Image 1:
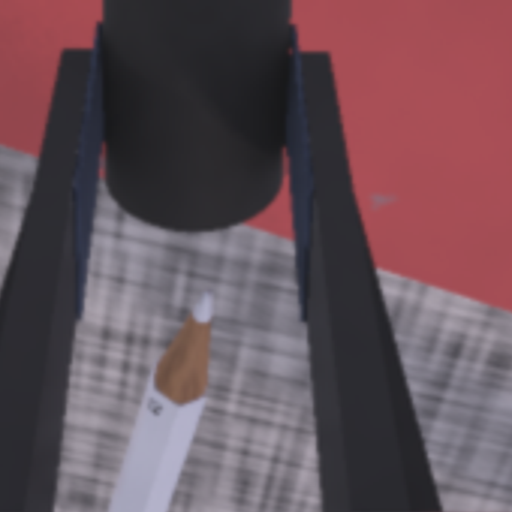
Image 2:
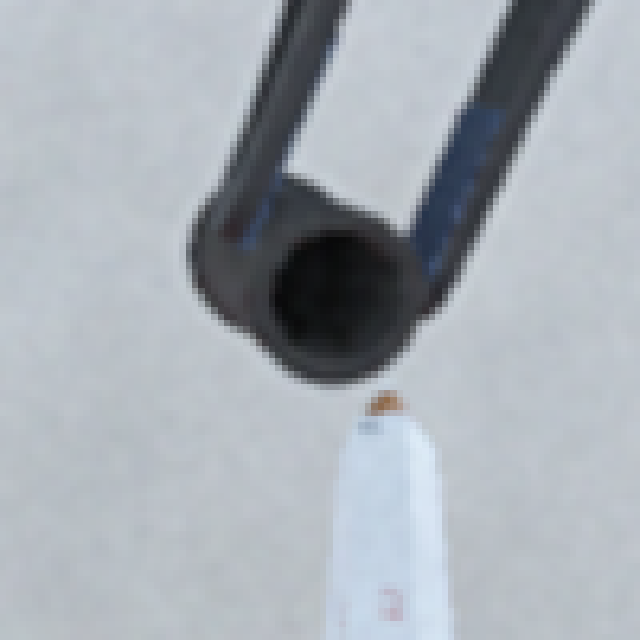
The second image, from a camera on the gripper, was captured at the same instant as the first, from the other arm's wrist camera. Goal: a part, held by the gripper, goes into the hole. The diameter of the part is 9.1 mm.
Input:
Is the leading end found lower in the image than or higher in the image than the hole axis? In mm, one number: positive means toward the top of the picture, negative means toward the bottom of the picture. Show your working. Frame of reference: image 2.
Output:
Leading end at (386, 387), hole at (338, 297)
Gap along the axis ≈ 24.3 mm
Pushed straight in, it lands at (337, 348)
Its miss has a component of 50.4 px toward the bottom of the picture
Scale that way ≈ 7.96 px/mm
Offset = 50.4 / 7.96 = 6.3 mm
Answer: -6.3
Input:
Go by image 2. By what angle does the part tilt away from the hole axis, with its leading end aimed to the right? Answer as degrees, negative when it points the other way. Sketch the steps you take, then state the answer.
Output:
Leading end at (386, 387)
50 mm back along its center line: (387, 591)
If it were straight, that would be at (553, 521)
The difference has a component of 158.5 px to the left
At about 12.65 px/mm, that's 158.5 / 12.65 = 12.5 mm
Its rear end leans asin(12.5 / 50) = 14° that way, so its leading end points to the right
Answer: 14
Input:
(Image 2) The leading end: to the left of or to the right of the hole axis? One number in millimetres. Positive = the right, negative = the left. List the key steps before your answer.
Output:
Leading end at (386, 387), hole at (338, 297)
Gap along the axis ≈ 24.3 mm
Pushed straight in, it lands at (337, 348)
Its miss has a component of 1.5 px to the left
Scale that way ≈ 7.88 px/mm
Offset = 1.5 / 7.88 = 0.2 mm
Answer: -0.2
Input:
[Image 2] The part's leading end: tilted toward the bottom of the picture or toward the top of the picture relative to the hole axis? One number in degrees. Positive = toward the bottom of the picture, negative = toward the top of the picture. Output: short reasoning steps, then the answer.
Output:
Leading end at (386, 387)
50 mm back along its center line: (387, 591)
If it were straight, that would be at (553, 521)
The difference has a component of 64.5 px toward the bottom of the picture
At about 12.61 px/mm, that's 64.5 / 12.61 = 5.1 mm
Its rear end leans asin(5.1 / 50) = 6° that way, so its leading end points toward the top of the picture
Answer: -6
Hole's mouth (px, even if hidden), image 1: (194, 172)
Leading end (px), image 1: (209, 291)
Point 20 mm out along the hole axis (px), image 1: (192, 298)
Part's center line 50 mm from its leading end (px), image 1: (144, 488)
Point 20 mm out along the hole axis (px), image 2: (378, 323)
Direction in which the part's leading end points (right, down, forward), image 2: [0.00, -0.31, 0.95]
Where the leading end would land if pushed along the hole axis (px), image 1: (213, 143)
